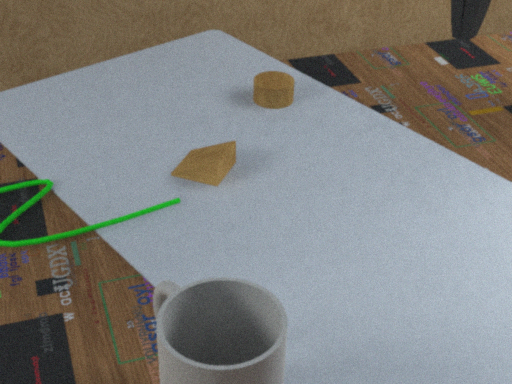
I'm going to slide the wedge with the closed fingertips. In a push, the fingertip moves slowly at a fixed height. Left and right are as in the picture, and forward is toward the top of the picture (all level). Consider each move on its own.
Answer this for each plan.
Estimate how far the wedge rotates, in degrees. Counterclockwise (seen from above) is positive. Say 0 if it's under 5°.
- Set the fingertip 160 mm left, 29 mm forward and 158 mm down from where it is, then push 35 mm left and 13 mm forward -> -24
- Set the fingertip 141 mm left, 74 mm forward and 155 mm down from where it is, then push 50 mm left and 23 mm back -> -21
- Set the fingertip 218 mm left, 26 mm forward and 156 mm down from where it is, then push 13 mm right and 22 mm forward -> 0
